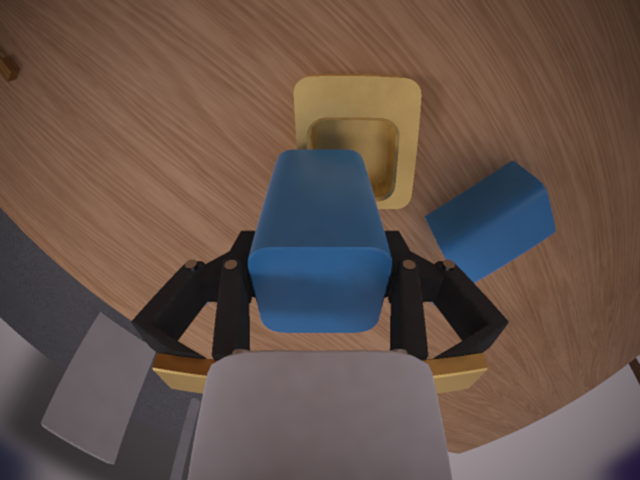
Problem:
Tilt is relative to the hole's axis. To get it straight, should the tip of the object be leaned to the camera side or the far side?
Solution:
Lean it 4° to the far side.
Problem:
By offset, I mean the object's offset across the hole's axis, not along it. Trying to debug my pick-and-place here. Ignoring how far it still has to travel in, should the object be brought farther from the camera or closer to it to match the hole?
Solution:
Closer
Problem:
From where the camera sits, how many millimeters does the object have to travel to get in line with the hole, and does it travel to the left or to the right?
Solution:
19 mm, to the right
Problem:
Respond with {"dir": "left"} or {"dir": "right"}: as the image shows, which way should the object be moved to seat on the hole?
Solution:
{"dir": "right"}
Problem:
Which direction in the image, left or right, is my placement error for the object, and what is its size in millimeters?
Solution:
Left, 19 mm
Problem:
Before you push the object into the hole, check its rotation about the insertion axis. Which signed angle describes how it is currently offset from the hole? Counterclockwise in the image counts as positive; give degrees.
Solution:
-2°
